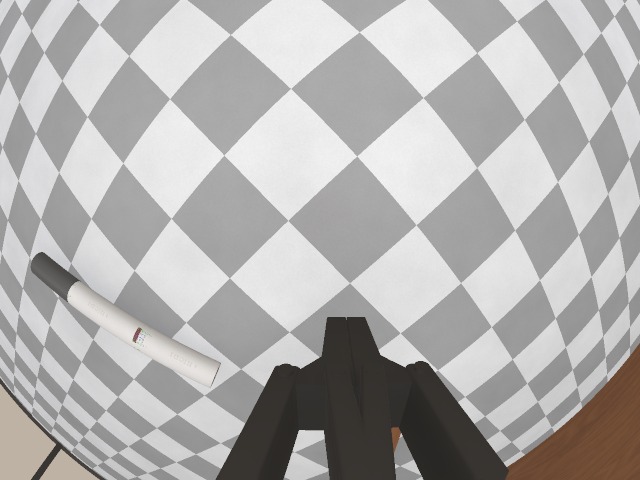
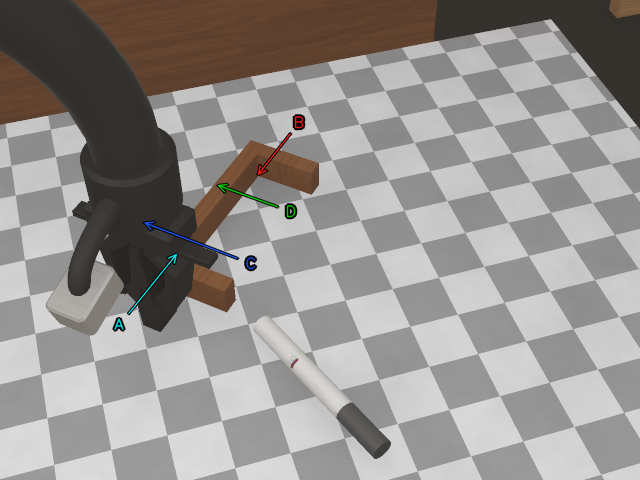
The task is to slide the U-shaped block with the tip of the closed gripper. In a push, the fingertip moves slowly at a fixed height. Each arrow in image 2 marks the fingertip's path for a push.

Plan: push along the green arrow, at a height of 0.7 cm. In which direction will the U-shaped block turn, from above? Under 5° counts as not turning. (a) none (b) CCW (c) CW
b
